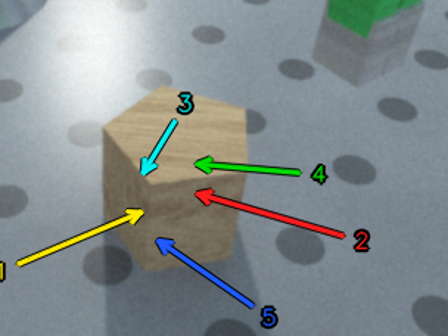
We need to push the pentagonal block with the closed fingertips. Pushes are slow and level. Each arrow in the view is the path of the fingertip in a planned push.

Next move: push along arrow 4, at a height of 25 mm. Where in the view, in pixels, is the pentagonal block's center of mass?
[176, 179]

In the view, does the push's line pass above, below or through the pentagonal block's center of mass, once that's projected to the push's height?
Through it

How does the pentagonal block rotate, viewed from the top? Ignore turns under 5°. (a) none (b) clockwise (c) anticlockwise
a
